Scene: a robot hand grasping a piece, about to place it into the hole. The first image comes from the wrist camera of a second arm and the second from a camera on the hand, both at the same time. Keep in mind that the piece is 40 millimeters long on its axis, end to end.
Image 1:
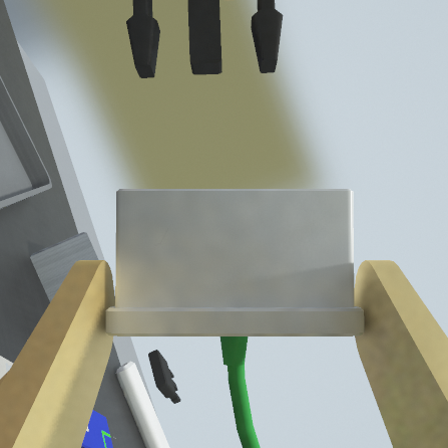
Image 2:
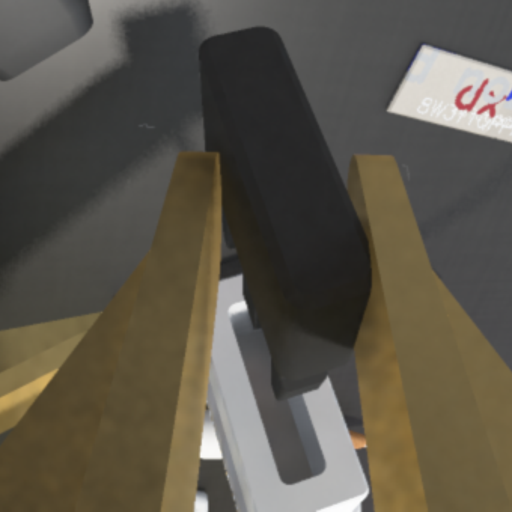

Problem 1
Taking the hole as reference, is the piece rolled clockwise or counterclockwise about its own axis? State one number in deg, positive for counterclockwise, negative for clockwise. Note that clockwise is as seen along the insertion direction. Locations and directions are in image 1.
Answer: -1

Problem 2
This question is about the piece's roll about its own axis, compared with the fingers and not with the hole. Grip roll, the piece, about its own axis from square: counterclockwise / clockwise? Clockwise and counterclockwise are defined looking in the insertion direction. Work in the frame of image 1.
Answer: counterclockwise

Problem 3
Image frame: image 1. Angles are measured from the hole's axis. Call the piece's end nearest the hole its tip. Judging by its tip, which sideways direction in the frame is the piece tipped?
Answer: Right

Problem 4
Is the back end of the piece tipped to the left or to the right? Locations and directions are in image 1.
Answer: left

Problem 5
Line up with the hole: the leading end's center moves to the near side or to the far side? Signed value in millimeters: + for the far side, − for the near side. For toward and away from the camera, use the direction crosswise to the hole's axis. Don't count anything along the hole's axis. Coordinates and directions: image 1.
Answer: 0.2
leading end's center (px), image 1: [206, 69]
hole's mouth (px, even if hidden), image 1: [233, 196]
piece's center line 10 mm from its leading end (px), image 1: [204, 15]
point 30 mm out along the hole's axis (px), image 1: [233, 33]
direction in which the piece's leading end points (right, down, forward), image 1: [0.04, 1.00, -0.05]
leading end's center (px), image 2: [269, 306]
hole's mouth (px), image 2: [274, 384]
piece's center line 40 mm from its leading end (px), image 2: [281, 146]
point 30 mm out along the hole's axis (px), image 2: [285, 322]
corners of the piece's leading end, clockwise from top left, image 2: [222, 233], [262, 222], [320, 388], [276, 402]
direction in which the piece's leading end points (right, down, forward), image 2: [-0.03, 0.56, 0.83]
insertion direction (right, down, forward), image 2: [-0.04, 0.53, 0.85]
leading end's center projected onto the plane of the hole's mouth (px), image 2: [263, 355]
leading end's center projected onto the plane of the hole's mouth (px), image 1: [206, 196]

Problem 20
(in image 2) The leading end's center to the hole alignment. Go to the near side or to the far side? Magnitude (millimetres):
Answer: near side, 4.3 mm
